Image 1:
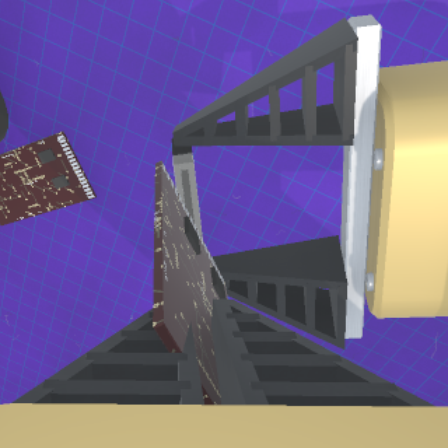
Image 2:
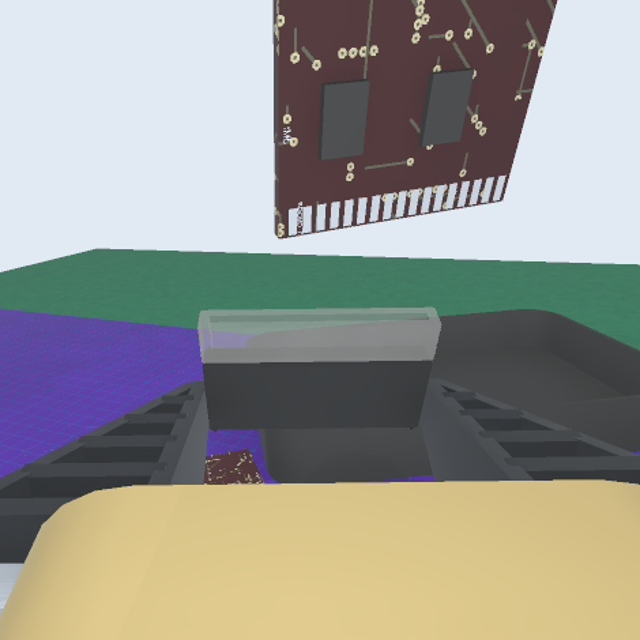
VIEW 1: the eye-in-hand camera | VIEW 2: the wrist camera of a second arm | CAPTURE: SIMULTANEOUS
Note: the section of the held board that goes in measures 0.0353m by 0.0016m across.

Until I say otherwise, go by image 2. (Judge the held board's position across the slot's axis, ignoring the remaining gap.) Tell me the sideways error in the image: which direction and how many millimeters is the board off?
Right, 9.8 mm
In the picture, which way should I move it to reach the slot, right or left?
left
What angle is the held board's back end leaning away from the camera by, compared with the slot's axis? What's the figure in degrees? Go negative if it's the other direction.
0
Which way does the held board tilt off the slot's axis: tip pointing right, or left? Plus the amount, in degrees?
0°
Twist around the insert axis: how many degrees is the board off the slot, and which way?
19°, counterclockwise
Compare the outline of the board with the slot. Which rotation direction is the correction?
Clockwise
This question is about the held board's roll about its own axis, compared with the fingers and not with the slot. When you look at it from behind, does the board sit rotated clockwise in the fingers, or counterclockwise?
counterclockwise
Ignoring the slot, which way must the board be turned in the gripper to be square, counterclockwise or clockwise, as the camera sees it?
It must be turned clockwise in the gripper.
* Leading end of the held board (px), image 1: (192, 226)
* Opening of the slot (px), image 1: (192, 232)
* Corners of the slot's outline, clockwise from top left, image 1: (180, 170), (188, 169), (202, 288), (195, 288)
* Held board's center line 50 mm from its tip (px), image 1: (206, 354)
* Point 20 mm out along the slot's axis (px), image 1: (196, 268)
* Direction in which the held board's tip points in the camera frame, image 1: [-0.01, -0.56, 0.83]
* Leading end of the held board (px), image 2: (393, 217)
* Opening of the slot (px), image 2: (318, 317)
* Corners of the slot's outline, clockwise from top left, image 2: (209, 315), (426, 313), (429, 319), (208, 322)
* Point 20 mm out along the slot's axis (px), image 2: (325, 196)
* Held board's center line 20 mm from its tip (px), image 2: (417, 54)
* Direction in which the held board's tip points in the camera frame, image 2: [0.01, 0.73, 0.68]
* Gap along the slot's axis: 16.9 mm
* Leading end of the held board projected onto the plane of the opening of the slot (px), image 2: (379, 318)
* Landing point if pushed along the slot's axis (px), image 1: (189, 198)
